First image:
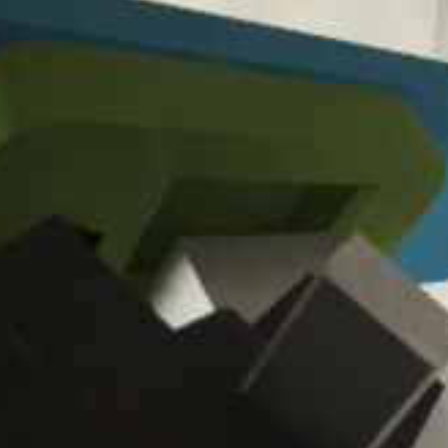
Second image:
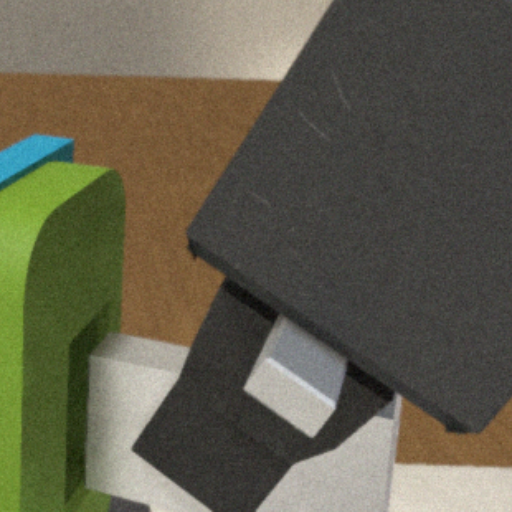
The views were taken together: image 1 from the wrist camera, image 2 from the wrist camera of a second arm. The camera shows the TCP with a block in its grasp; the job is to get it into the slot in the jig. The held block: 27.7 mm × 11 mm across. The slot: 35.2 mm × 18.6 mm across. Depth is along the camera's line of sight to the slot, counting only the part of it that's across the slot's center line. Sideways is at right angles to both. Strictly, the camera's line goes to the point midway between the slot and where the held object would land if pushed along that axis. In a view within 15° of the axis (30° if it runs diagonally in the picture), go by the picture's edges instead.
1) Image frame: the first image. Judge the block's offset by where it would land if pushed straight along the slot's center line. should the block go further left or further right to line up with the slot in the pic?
further right

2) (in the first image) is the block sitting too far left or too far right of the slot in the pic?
too far left
